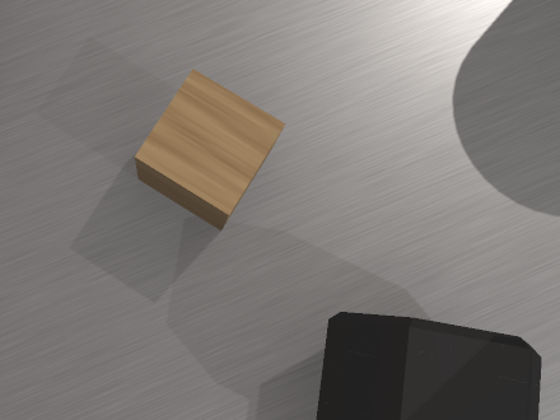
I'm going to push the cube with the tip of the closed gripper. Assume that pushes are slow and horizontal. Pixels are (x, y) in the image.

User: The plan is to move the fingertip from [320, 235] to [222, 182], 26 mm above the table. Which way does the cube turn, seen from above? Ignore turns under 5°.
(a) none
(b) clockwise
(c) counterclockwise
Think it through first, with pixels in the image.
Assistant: In the image, it goes mostly left.
The center of mass is at [207, 153]. Projected to the push's height, it's at [208, 147].
The push's line passes below the center of mass.
Pushing left, below the center of mass, turns it clockwise.
Answer: b
